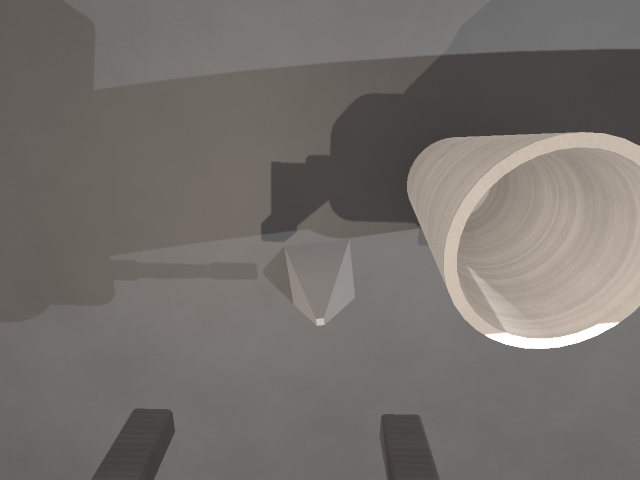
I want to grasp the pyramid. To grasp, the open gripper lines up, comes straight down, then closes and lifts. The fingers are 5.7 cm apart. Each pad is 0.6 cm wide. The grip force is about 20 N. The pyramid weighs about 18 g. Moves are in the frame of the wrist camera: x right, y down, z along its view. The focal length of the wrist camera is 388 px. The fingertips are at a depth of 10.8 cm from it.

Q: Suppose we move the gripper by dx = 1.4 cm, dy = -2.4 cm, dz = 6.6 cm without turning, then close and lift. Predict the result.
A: It's held firmly, and lifts cleanly.

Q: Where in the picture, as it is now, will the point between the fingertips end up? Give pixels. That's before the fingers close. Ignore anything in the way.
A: (325, 299)

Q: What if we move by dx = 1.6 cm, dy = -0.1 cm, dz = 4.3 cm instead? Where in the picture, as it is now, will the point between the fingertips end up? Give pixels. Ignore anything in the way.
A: (331, 368)

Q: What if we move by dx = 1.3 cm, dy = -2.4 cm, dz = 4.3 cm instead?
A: (323, 308)
